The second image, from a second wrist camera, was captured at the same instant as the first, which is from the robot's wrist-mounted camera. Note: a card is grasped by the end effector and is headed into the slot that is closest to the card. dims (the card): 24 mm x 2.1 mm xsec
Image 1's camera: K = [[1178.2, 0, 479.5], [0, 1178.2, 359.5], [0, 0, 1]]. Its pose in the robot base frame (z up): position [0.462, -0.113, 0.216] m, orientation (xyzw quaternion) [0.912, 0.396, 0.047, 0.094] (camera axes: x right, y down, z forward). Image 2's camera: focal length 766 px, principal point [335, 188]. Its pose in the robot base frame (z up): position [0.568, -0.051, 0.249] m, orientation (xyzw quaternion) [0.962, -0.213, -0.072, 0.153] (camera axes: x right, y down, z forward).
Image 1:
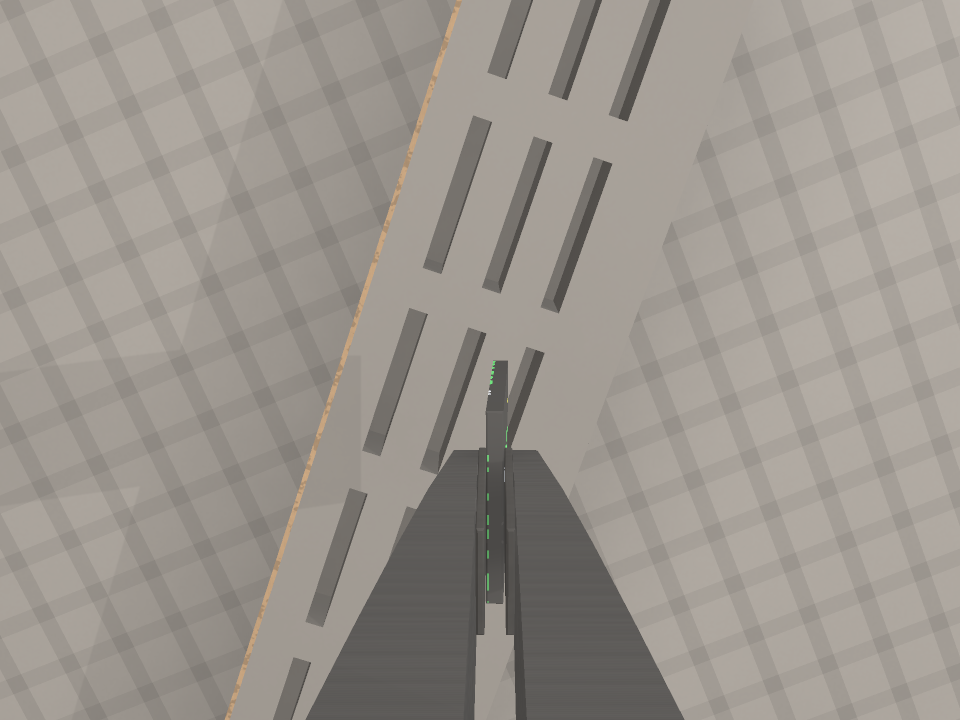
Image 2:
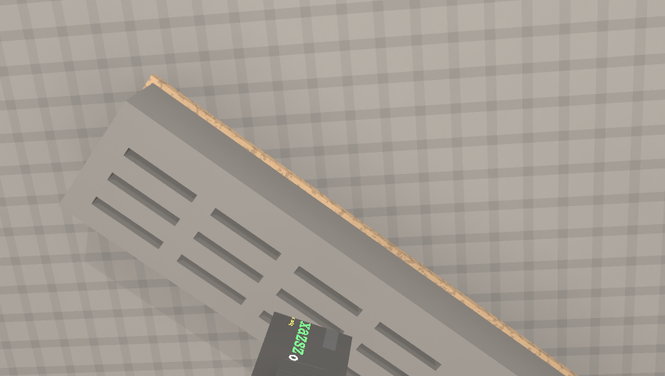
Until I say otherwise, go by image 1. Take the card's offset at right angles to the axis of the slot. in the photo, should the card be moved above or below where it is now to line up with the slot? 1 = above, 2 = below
2
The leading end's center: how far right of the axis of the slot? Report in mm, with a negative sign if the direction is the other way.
-2
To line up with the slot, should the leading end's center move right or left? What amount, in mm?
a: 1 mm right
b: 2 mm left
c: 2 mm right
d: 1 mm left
c
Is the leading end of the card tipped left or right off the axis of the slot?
Right
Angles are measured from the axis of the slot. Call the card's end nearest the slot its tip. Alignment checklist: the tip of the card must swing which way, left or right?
left
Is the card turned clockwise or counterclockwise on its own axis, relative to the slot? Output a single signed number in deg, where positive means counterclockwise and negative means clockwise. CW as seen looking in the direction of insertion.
+19
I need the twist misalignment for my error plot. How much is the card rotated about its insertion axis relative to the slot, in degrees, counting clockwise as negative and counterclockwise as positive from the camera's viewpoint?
19°
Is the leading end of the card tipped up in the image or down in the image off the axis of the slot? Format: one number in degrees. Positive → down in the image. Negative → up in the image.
+1
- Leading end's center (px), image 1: [500, 440]
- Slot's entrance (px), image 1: [510, 420]
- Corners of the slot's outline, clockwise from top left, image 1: [526, 346], [544, 352], [494, 493], [476, 487]
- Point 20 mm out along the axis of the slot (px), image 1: [515, 456]
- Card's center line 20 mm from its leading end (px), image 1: [497, 480]
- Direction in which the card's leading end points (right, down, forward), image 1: [0.04, -0.19, 0.98]
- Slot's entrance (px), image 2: [328, 291]
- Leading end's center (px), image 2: [312, 326]
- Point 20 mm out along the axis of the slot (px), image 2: [322, 322]
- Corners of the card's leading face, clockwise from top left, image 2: [274, 311], [352, 336], [350, 342], [272, 316]
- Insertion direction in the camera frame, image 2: [0.07, -0.32, 0.94]
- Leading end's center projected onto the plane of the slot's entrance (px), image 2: [319, 295]
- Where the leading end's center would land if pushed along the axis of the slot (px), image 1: [497, 406]
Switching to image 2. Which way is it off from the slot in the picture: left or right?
Left
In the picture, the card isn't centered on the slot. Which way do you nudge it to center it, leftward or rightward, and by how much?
Rightward, 3 mm
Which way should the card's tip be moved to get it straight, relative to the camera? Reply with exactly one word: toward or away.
away
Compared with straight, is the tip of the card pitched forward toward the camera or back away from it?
The tip is pitched forward toward the camera.
